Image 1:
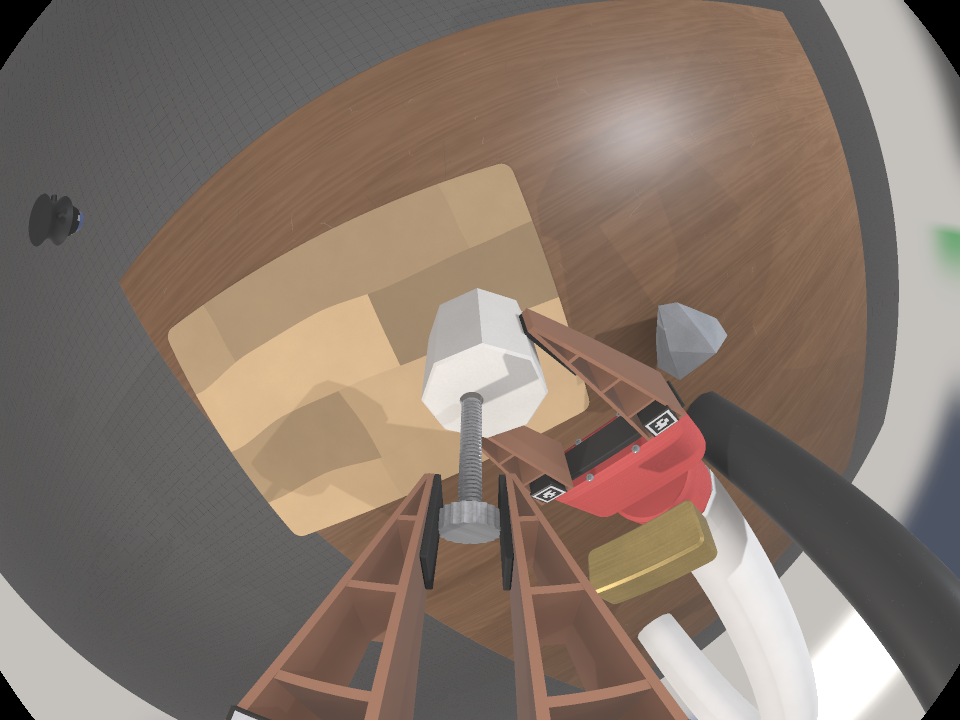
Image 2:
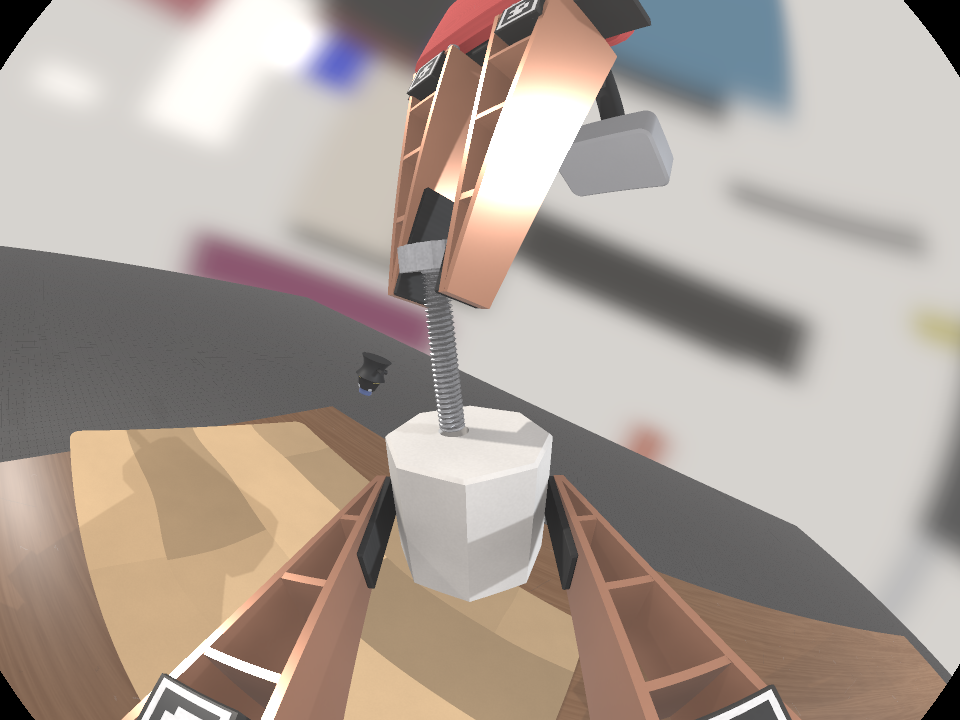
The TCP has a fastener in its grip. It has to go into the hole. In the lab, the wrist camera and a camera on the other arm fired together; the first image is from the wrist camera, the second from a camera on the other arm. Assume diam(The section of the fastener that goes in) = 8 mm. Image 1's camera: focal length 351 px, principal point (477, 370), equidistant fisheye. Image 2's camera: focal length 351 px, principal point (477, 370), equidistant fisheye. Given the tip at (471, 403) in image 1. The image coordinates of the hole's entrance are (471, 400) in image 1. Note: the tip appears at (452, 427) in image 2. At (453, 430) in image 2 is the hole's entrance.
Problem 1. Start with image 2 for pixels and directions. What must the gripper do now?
Tilt the fastener's tail end 4° to the right, pivoting on its tip. Then guide it straight in.
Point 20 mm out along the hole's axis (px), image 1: (473, 439)
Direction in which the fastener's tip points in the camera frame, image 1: [0.00, -0.68, 0.74]
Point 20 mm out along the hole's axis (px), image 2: (451, 366)
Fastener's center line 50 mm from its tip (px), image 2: (433, 256)
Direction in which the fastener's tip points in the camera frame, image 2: [0.09, 0.96, 0.27]
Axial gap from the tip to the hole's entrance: 1.3 mm
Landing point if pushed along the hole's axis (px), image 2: (452, 430)
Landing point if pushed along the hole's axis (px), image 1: (471, 401)
